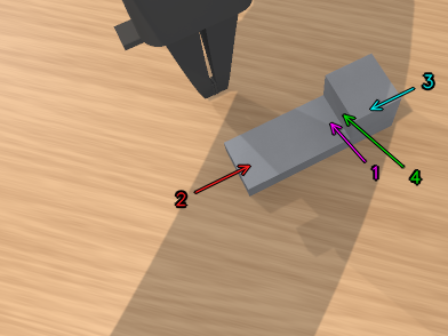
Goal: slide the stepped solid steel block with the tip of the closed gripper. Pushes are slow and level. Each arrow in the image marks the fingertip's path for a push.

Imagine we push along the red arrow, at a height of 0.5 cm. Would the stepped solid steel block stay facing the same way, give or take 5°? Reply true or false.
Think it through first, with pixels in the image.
The push goes from (195, 192) to (249, 166).
In the image, it goes mostly right.
The center of mass is at (328, 120). Projected to the push's height, it's at (327, 126).
The push's line passes through the center of mass.
Pushing right, through the center of mass, slides it with almost no turn.
Answer: true
